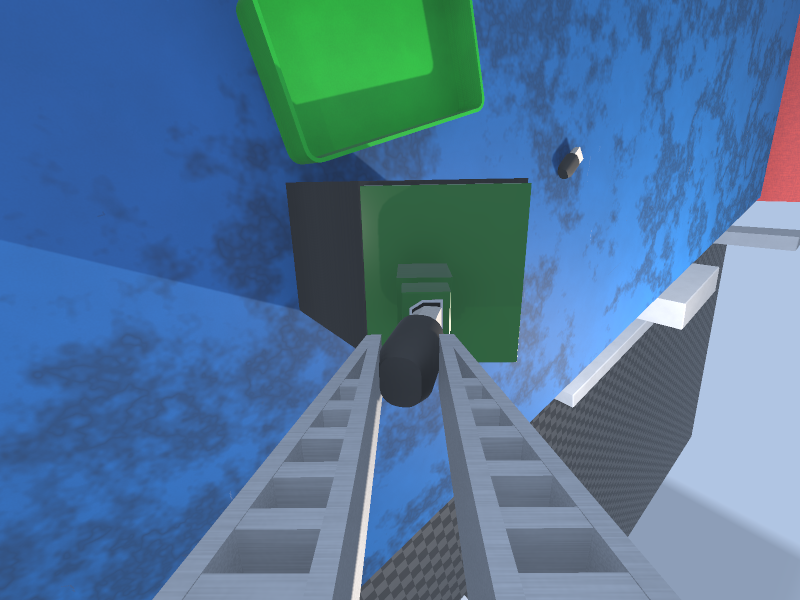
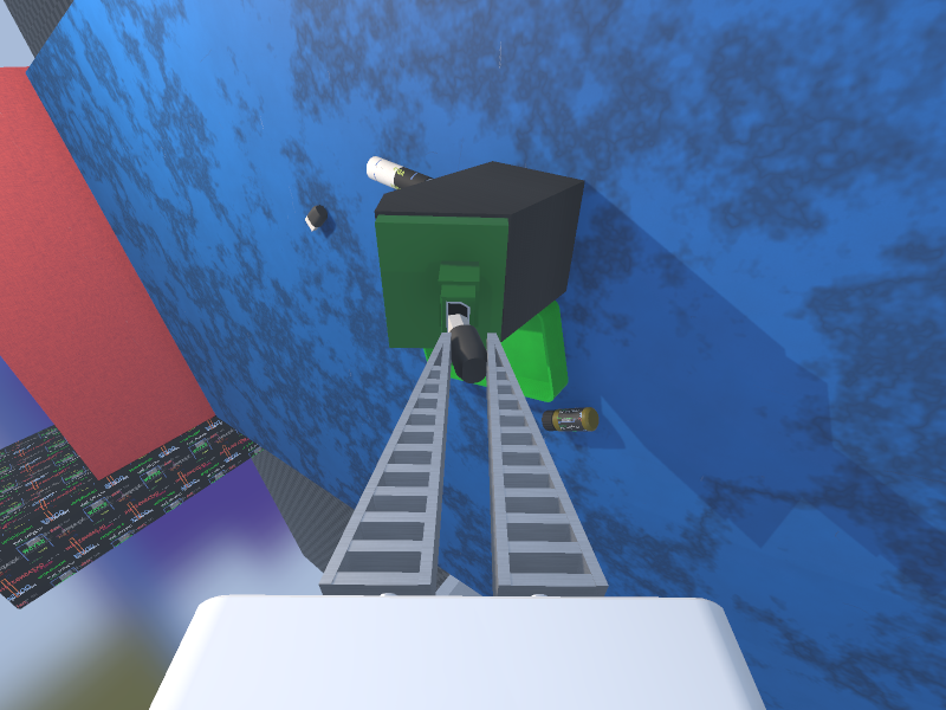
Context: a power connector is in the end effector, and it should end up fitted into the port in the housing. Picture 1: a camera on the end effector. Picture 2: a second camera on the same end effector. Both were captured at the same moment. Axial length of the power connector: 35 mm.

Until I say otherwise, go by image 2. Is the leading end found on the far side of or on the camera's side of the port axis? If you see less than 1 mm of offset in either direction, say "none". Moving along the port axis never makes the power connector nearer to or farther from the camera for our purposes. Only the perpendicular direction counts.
Far side
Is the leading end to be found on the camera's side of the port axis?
No
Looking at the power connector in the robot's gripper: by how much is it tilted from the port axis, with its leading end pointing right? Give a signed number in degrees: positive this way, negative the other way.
-14
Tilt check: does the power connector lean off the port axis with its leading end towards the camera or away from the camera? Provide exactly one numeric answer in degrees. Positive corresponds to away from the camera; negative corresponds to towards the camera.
1
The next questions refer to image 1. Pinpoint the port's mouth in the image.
[426, 324]
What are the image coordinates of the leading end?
[427, 328]
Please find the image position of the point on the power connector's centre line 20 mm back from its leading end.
[414, 355]
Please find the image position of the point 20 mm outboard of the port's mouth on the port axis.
[429, 349]
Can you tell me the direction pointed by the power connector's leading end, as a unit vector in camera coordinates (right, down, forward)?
[0.25, -0.30, 0.92]
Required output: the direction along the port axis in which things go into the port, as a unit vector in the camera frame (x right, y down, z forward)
[0.01, -0.30, 0.95]
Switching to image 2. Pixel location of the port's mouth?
[458, 317]
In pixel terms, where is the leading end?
[457, 327]
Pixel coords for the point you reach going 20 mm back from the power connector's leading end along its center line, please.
[466, 350]
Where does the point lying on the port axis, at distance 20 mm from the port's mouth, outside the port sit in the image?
[456, 339]
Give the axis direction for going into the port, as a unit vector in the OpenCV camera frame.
[-0.01, -0.59, 0.81]
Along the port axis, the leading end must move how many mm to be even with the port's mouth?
7.3 mm
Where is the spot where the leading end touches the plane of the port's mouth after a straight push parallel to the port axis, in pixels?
[457, 320]
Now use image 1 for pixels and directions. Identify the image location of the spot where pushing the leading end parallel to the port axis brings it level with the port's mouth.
[426, 320]
